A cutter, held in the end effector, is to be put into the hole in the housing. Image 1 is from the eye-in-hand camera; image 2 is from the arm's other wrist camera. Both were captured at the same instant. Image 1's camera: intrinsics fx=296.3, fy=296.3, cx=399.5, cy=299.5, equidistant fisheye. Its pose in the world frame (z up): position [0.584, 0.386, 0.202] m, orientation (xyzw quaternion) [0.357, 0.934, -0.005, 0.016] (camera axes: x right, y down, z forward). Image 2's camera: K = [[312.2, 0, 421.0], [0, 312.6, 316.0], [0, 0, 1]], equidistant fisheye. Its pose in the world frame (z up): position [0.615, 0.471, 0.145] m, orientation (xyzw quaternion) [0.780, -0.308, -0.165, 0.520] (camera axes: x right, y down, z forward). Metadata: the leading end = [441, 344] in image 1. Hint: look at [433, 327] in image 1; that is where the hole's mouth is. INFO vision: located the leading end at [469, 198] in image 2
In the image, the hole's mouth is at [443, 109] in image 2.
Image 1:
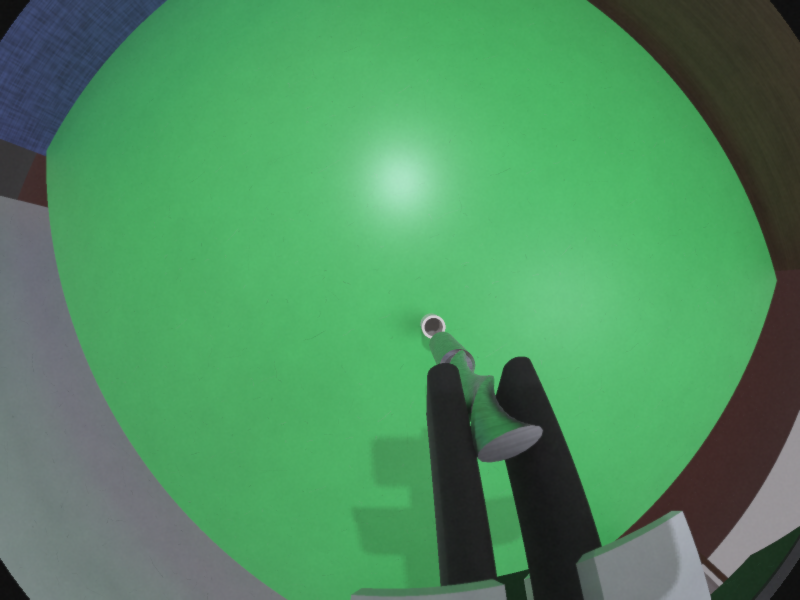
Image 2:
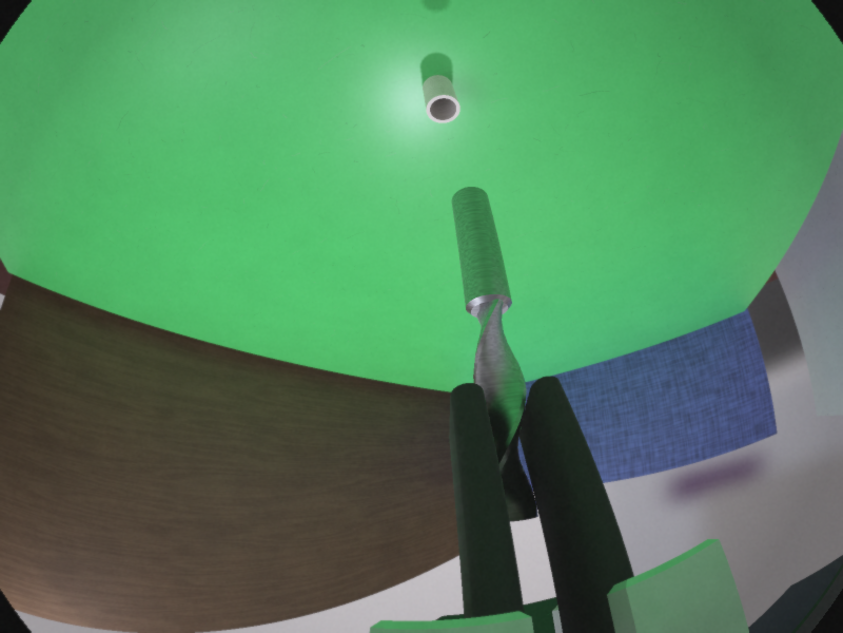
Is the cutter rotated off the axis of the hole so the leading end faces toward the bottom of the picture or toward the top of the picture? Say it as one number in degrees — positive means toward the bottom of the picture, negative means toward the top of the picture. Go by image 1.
-2

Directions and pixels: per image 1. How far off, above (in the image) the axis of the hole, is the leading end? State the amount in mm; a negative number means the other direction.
-1.7

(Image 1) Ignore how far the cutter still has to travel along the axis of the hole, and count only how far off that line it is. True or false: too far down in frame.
True

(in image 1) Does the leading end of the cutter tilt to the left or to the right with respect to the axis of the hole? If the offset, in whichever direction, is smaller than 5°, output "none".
none

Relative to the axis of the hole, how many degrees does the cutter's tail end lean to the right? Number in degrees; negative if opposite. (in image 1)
+1
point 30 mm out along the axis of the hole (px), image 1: [438, 332]
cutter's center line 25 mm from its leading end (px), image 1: [451, 357]
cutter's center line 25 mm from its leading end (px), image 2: [482, 265]
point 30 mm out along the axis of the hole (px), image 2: [452, 146]
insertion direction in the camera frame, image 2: [-0.06, -0.91, 0.41]
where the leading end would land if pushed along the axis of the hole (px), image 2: [446, 106]
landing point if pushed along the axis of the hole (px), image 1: [431, 329]

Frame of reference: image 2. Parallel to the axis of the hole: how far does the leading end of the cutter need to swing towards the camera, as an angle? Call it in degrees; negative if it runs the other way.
+2

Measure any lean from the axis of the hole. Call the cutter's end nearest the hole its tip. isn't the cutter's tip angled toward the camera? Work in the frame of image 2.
no
